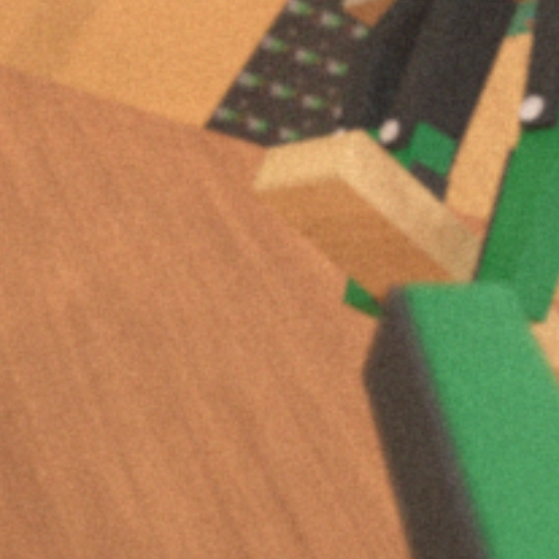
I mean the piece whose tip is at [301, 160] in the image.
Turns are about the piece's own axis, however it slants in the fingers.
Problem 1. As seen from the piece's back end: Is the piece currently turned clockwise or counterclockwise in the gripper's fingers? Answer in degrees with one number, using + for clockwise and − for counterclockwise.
5
